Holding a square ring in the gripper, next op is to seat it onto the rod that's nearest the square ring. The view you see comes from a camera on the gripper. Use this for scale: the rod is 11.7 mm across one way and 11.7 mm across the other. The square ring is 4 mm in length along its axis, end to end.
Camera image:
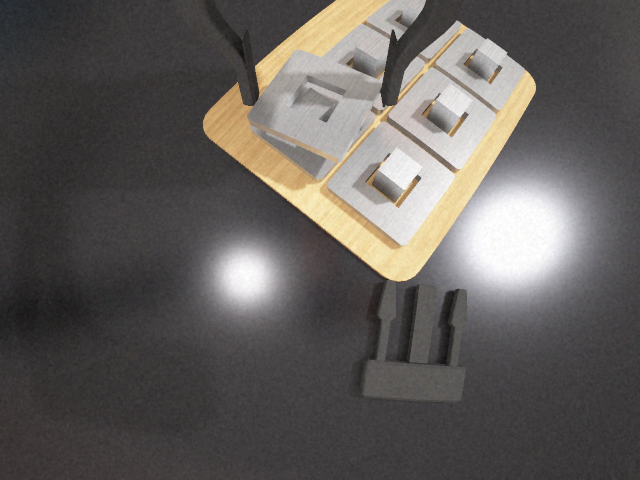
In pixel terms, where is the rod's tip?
(312, 104)
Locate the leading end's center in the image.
(316, 104)
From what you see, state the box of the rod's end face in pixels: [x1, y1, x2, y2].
[290, 87, 334, 123]
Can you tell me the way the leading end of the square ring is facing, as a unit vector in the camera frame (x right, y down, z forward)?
[0.00, 0.21, 0.98]
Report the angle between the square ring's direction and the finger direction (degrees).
10.8 degrees
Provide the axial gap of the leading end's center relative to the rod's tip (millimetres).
1 mm
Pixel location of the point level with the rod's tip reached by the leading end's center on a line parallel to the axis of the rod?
(316, 105)
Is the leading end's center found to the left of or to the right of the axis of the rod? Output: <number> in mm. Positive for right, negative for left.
2
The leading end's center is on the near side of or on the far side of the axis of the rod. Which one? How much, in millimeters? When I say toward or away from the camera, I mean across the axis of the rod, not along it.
0 mm
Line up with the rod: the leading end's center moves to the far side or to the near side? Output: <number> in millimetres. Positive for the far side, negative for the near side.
0
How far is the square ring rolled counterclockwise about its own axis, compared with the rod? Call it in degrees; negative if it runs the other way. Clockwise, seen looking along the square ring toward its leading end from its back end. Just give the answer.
12.0
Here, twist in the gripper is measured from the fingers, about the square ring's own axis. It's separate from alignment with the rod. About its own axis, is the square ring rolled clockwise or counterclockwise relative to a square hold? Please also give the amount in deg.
Clockwise, 27.3 degrees
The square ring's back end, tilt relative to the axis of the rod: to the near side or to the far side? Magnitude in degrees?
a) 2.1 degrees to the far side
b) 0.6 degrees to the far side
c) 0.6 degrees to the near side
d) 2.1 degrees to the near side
a
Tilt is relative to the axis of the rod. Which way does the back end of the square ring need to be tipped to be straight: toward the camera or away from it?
The back end needs to be tipped toward the camera.
